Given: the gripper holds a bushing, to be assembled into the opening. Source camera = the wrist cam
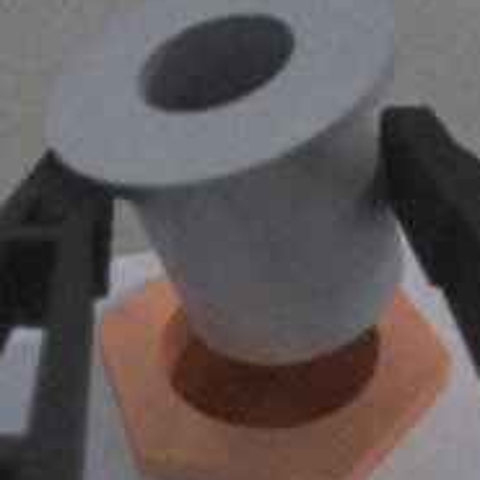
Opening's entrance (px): (269, 343)
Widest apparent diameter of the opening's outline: 221 px
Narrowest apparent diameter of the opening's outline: 157 px
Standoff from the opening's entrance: 9.1 mm
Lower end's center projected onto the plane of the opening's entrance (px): (291, 330)

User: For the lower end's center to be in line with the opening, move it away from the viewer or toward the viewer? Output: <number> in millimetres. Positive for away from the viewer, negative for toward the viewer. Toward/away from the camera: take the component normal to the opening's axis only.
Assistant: -2.2

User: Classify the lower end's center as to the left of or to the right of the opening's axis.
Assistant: Right

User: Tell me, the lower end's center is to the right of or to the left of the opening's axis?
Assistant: Right

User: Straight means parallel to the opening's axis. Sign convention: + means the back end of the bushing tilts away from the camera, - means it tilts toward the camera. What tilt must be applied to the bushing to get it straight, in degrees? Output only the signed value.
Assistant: +4

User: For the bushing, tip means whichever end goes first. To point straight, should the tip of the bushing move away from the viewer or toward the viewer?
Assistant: toward

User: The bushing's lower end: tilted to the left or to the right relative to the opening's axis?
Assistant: Right

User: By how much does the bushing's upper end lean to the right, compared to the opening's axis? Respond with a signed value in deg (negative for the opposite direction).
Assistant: -14

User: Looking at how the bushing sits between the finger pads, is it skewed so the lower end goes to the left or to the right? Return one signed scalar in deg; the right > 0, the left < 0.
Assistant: +20
